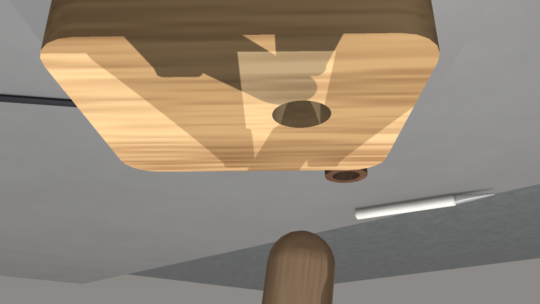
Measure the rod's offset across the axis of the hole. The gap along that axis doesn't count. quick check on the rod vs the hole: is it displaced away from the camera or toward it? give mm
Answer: toward the camera, 3.0 mm

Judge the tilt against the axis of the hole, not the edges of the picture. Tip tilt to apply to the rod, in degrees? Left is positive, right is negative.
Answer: +7.7°

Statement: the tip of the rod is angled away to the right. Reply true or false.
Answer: true

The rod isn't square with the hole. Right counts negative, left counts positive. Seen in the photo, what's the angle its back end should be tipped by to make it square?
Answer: -7.7°
